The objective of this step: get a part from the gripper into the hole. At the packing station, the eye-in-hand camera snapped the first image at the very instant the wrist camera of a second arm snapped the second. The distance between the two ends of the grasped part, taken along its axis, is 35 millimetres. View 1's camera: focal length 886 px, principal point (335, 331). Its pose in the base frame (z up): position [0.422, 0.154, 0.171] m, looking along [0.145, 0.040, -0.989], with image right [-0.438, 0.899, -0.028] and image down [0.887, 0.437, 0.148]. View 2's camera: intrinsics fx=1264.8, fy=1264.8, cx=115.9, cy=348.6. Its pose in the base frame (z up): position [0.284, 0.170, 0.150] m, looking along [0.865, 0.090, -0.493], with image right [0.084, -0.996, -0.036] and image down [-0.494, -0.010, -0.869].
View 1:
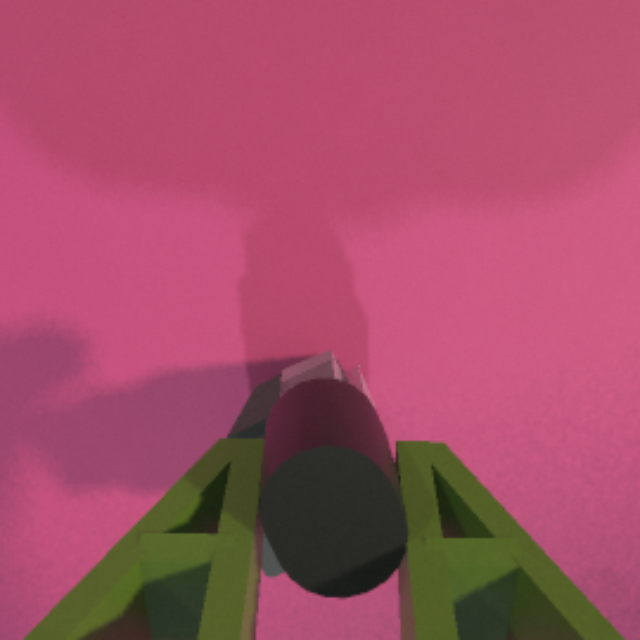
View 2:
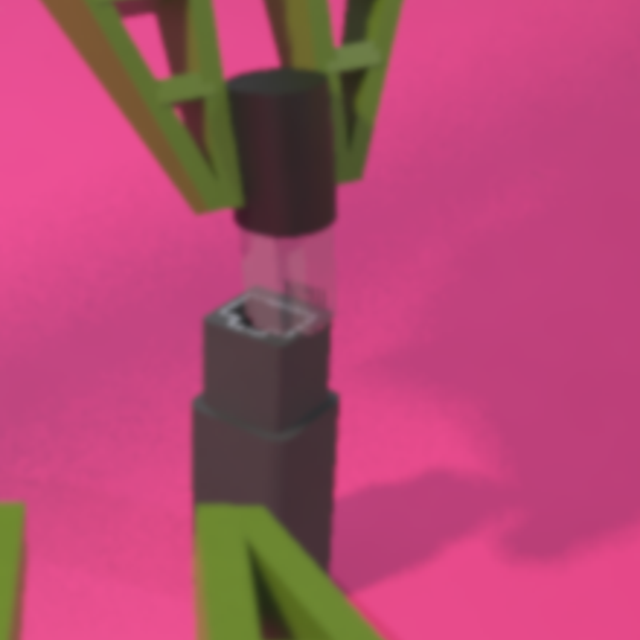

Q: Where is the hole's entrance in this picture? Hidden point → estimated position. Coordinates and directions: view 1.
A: (289, 508)

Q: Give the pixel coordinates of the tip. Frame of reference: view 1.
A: (325, 400)

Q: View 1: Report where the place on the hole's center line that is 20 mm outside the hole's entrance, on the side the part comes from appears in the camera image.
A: (276, 568)

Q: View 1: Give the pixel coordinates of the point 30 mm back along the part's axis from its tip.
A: (332, 499)

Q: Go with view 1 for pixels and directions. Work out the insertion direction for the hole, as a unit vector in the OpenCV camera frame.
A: [0.03, -0.15, 0.99]

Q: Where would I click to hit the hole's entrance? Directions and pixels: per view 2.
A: (267, 314)

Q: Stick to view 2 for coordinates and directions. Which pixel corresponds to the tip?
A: (291, 317)

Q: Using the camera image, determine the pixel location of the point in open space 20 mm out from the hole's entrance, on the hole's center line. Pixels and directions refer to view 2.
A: (271, 199)

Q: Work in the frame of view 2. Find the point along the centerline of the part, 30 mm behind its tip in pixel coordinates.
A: (277, 116)

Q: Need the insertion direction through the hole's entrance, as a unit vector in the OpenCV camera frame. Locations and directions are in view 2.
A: [0.04, 0.87, 0.49]

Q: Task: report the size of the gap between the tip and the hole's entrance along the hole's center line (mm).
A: 9.1 mm

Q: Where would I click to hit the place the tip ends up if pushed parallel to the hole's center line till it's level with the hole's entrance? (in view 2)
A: (289, 372)

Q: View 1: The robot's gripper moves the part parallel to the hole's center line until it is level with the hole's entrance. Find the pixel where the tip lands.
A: (327, 385)

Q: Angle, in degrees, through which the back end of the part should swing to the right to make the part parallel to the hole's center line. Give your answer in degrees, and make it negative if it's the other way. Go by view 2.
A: 5

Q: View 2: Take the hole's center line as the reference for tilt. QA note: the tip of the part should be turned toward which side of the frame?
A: Left

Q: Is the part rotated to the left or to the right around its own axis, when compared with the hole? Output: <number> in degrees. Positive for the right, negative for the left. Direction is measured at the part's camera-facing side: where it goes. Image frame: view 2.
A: -4

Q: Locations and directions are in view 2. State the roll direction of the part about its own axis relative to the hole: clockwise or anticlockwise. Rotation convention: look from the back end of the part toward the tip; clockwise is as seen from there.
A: clockwise

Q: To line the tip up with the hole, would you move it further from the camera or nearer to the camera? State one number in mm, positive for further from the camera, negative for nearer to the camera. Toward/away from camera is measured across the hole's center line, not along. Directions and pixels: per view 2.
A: 17.8

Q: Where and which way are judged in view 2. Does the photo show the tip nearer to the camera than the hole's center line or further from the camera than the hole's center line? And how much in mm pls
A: nearer, 17.8 mm

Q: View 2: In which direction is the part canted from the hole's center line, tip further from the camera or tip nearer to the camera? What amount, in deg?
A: nearer, 2°

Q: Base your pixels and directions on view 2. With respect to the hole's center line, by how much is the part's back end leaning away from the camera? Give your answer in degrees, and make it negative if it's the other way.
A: 2

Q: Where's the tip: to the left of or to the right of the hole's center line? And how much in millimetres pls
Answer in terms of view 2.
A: right, 3.6 mm

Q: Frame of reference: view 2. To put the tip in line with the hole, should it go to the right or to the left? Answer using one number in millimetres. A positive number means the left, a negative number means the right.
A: 3.6

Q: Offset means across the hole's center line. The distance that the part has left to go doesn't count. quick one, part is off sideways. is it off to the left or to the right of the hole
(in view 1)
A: to the right
